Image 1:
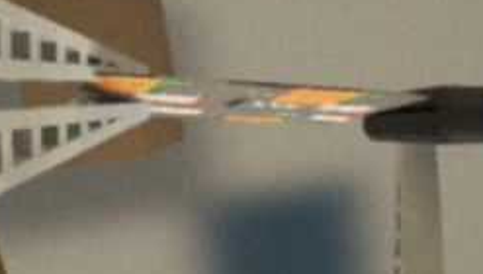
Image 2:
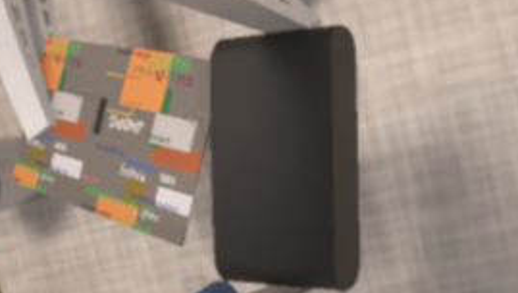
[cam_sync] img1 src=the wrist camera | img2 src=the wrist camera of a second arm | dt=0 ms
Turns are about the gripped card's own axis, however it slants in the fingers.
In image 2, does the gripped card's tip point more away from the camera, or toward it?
Toward

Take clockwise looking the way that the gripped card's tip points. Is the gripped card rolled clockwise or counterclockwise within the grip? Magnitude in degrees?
Counterclockwise, 9.5°

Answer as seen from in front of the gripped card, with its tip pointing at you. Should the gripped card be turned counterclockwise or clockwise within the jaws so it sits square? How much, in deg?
Counterclockwise, 9.5°
